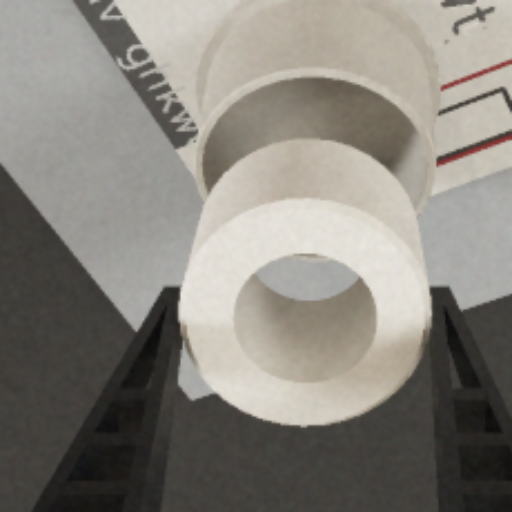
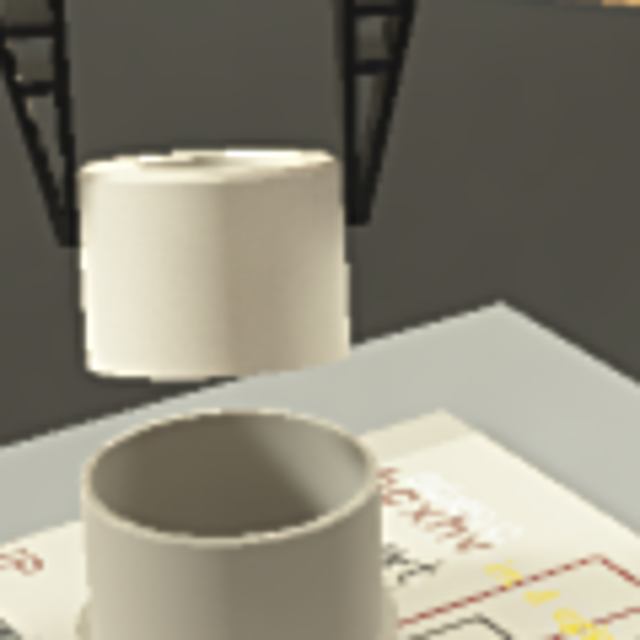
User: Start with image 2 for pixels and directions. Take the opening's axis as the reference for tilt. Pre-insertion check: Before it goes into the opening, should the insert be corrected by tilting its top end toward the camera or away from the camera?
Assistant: Its top end should be tilted 17° toward the camera.
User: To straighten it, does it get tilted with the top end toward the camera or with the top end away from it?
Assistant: Top toward
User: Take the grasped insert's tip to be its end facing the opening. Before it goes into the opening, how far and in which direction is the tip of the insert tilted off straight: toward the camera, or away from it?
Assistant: 17° toward the camera
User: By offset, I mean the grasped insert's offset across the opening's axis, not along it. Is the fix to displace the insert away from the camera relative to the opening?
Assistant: Yes
